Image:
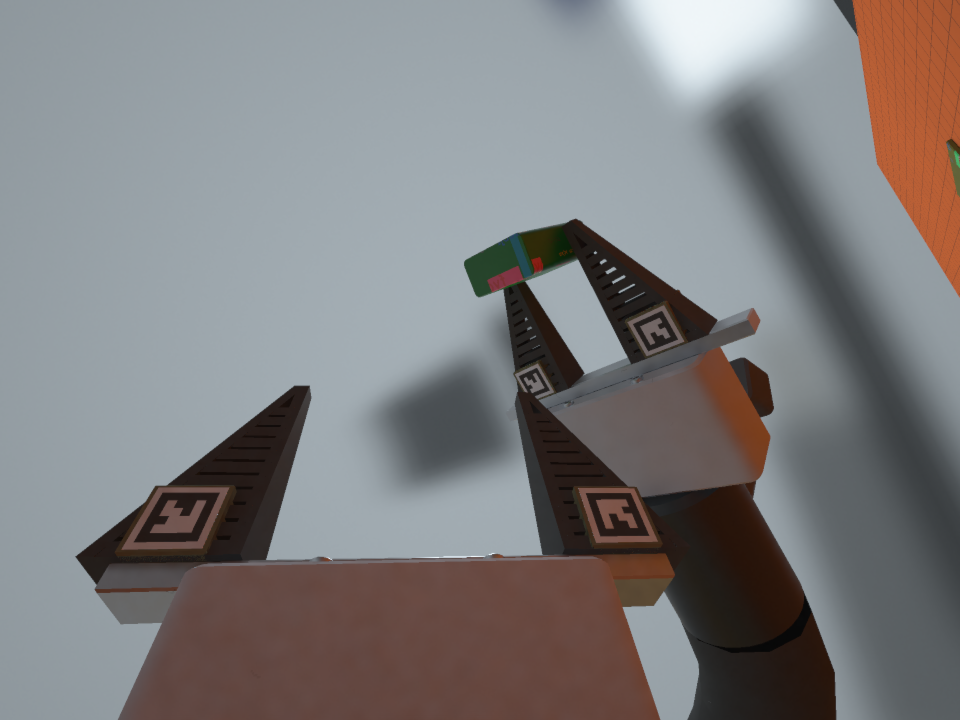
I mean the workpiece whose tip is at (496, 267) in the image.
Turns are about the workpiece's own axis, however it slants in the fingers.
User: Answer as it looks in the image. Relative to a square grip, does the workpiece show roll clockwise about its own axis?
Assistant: Yes
